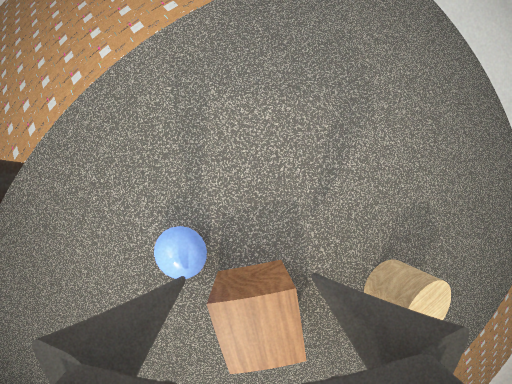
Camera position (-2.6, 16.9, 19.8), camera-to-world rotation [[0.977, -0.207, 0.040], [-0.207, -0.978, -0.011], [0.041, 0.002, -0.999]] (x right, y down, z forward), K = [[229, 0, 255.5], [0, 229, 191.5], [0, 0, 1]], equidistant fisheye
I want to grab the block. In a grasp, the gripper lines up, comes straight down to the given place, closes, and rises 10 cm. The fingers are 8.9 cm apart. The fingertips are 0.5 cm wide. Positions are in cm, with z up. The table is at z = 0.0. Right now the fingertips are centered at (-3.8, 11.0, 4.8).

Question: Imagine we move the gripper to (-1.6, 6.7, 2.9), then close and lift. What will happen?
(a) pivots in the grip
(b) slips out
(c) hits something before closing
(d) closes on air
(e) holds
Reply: c
